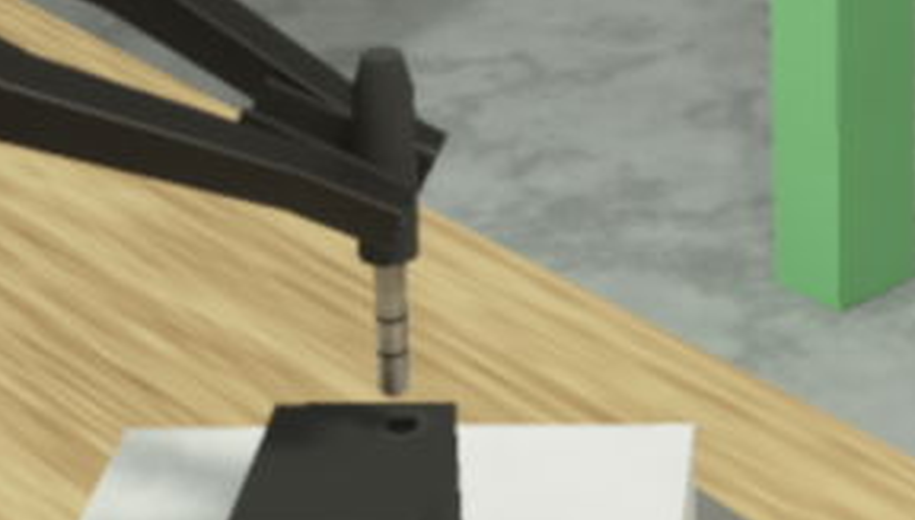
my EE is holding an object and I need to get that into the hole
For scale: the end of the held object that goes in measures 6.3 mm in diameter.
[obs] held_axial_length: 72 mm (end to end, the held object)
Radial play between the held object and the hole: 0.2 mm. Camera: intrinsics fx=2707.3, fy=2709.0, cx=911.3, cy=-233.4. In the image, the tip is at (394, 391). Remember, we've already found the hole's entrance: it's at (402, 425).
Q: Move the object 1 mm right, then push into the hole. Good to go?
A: Yes. It's already straight, so go ahead.
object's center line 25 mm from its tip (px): (389, 276)
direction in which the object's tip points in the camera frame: [-0.02, 0.96, 0.28]
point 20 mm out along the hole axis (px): (396, 335)
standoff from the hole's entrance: 8 mm
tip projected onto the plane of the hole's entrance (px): (396, 426)
